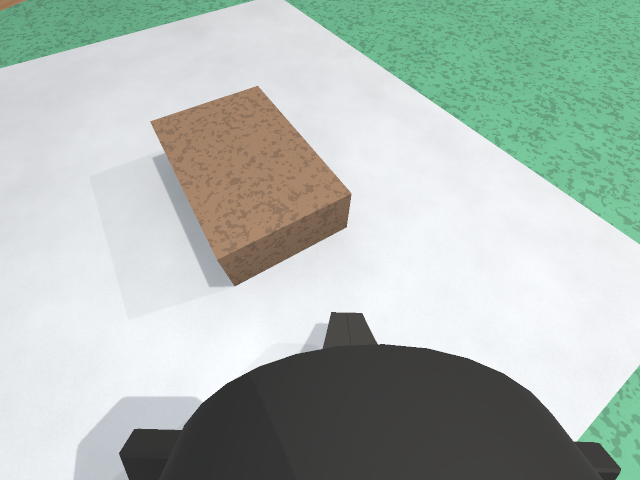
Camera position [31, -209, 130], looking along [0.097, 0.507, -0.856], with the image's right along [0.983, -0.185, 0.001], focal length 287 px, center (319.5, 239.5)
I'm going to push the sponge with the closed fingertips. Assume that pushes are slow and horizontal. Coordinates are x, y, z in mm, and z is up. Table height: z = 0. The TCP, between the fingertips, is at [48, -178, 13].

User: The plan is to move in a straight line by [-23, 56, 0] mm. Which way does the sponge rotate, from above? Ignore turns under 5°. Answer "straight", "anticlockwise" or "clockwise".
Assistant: straight

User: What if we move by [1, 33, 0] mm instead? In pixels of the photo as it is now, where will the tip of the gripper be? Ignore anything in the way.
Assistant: [331, 247]

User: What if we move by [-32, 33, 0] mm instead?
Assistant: [261, 259]

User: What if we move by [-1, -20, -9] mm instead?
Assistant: [352, 374]
